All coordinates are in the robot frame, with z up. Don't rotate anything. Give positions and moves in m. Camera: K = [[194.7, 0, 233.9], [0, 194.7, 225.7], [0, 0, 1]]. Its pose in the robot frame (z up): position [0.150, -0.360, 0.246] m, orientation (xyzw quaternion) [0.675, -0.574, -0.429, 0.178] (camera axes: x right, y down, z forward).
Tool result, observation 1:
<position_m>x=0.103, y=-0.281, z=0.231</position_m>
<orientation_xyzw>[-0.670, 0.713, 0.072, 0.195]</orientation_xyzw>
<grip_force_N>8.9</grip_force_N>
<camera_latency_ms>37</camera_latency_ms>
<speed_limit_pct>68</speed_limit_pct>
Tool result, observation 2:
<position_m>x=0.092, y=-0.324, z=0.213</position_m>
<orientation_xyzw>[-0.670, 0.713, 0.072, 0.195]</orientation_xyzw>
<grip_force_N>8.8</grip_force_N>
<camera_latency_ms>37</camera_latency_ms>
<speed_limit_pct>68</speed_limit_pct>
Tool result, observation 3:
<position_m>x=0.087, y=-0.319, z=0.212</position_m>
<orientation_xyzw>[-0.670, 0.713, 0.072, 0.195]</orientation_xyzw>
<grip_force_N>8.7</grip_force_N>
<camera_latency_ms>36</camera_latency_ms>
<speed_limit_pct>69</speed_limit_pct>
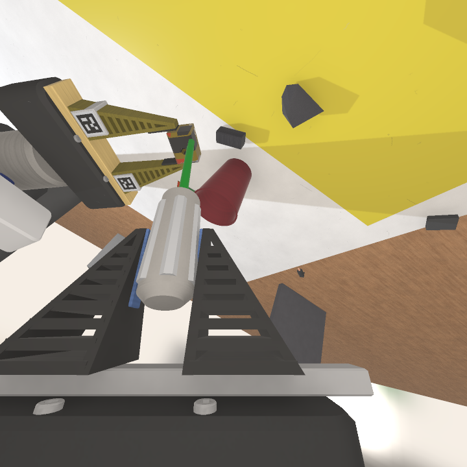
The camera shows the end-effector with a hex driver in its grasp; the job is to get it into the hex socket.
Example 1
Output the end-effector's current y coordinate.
-0.319
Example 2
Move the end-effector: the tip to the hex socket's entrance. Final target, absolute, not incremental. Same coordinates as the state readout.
x=0.079, y=-0.312, z=0.214
